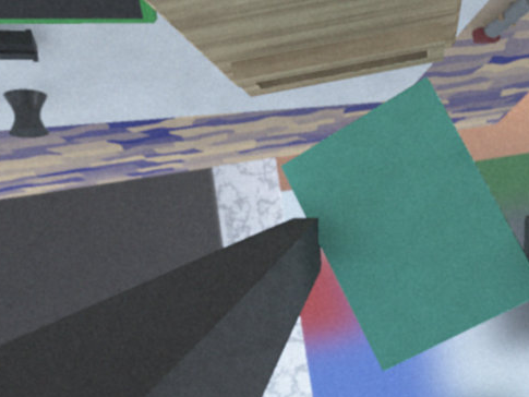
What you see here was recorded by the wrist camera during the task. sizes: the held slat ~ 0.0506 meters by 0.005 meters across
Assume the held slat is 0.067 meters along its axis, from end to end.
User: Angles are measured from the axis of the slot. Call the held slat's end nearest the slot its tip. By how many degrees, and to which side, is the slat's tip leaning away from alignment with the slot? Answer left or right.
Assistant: 17 degrees, left
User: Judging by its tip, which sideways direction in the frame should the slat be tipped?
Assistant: Right
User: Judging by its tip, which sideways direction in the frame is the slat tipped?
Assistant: Left
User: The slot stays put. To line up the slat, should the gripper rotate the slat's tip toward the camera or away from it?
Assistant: Rotate the tip 2° toward the camera.
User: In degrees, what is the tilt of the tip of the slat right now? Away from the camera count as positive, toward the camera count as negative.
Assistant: +2°
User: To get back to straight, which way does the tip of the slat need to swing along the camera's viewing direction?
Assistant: Toward the camera
